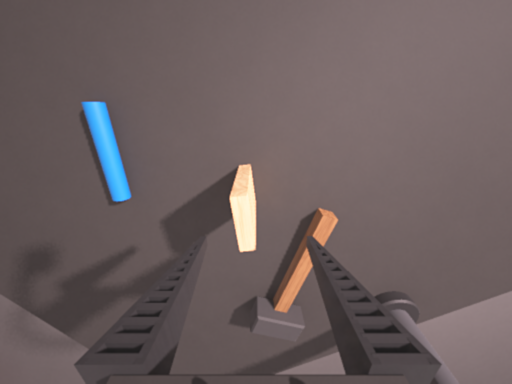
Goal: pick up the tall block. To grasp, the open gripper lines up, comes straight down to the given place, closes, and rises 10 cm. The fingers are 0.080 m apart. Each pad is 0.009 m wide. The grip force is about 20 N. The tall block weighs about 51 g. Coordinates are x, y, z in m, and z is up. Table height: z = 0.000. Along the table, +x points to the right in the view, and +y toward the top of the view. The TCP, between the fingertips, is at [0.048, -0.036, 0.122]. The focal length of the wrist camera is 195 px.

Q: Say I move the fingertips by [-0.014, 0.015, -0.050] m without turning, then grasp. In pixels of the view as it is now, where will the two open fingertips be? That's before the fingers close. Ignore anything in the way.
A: [203, 198] and [282, 197]

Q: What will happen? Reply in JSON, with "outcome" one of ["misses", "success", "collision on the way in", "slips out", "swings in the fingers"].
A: {"outcome": "success"}

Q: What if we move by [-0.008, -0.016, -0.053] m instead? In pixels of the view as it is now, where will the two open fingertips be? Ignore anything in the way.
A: [212, 222] and [285, 222]

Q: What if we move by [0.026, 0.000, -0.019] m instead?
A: [240, 227] and [330, 227]
